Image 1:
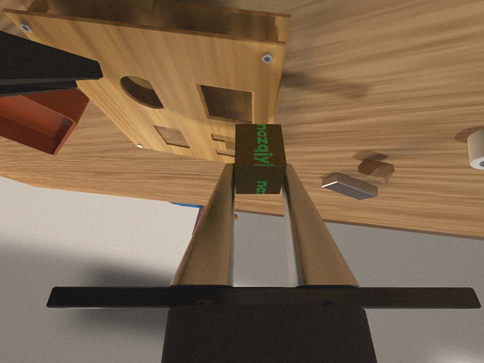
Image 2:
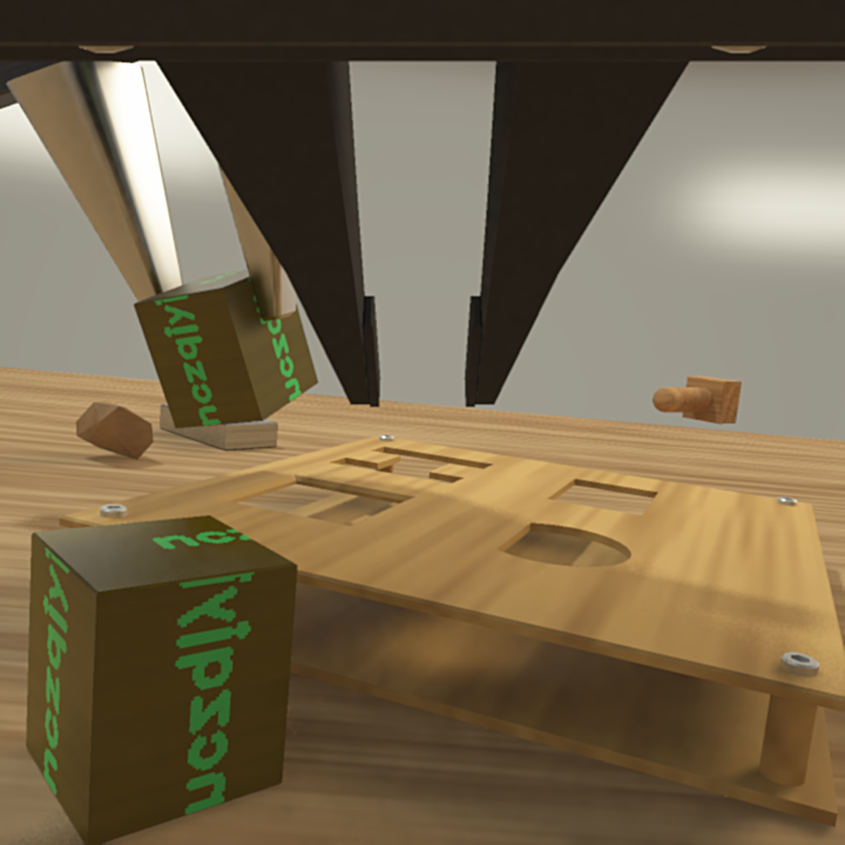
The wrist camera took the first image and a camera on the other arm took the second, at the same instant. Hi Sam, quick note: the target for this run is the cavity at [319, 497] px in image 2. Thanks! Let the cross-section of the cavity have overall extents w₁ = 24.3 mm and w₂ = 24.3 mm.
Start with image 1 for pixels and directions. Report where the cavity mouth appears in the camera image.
(227, 106)
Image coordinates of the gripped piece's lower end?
(256, 140)
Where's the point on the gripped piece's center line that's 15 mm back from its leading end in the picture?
(258, 164)
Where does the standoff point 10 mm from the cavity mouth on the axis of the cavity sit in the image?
(222, 123)
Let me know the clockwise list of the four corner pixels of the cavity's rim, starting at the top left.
(199, 85), (251, 93), (251, 124), (208, 117)
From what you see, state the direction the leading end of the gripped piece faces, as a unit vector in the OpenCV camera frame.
[0.00, -0.81, 0.58]
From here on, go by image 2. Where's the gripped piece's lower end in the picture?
(249, 405)
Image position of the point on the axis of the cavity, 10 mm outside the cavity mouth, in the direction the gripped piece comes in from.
(323, 444)
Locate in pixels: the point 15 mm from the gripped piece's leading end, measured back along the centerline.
(225, 330)
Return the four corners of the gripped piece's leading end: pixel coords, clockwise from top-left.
(175, 429), (237, 392), (318, 383), (263, 421)
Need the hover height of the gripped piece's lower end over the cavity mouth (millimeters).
14.7 mm
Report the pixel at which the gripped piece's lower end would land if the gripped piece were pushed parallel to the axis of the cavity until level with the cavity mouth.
(244, 480)
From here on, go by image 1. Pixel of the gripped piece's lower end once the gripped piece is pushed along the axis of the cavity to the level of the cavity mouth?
(262, 114)
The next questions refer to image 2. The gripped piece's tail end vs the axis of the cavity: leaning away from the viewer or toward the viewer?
toward
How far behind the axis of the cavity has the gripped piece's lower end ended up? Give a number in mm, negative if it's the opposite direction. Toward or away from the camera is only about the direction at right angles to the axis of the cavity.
10.8
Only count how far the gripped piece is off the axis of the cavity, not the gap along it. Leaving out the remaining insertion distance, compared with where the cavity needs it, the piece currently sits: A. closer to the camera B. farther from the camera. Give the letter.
B
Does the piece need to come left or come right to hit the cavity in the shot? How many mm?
Right, 14.1 mm
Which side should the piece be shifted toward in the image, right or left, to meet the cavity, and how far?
Right, 14.1 mm
